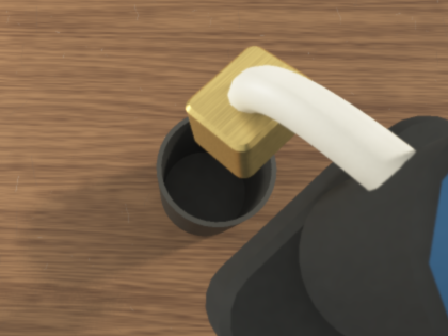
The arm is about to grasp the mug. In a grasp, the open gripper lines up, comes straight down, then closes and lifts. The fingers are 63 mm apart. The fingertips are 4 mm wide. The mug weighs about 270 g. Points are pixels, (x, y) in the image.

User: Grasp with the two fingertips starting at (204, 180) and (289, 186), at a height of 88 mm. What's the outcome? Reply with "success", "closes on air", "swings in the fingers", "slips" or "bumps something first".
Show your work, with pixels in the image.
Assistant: Way in: clear.
The fingers overlap it by 16 mm from their tips.
Width at the pads: 4 mm
Once gripped, the pads press on it head-on.
Weight: about 270 g
Center of mass: (213, 179), 37 mm horizontally from the middle of where it's gripped
The pads can hold that.
Answer: success
